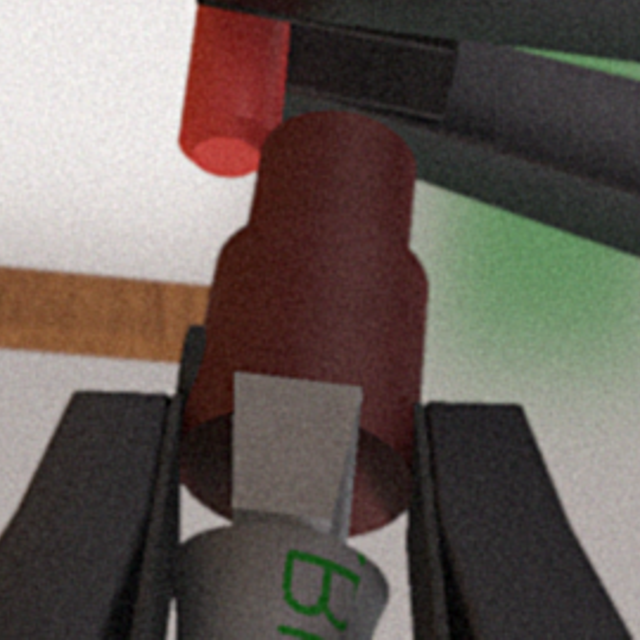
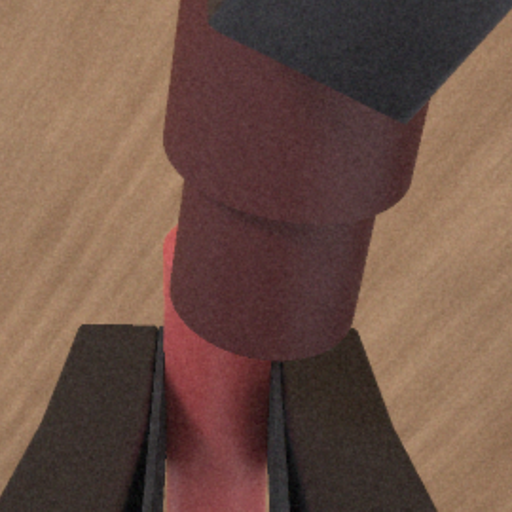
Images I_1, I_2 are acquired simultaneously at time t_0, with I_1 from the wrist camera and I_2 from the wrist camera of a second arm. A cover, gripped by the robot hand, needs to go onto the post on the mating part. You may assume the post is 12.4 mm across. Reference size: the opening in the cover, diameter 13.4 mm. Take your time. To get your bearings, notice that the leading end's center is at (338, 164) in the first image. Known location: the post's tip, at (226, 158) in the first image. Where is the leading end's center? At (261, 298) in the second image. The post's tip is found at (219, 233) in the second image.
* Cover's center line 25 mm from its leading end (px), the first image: (313, 341)
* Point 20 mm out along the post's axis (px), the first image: (209, 305)
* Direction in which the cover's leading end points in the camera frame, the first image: [0.12, -0.66, 0.74]
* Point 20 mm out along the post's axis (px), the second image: (220, 78)
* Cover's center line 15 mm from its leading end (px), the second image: (284, 169)
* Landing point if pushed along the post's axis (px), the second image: (260, 320)
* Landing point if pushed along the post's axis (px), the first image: (339, 144)

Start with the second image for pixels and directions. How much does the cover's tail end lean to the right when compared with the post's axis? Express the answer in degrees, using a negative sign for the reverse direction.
7

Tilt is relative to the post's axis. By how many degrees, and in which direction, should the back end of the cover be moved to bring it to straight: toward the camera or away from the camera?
4°, toward the camera

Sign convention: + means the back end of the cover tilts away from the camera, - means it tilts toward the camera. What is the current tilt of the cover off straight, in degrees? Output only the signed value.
+4

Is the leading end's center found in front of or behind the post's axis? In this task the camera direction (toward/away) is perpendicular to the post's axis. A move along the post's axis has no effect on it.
In front

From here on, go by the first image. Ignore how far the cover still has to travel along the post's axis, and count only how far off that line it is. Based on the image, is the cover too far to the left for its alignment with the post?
No
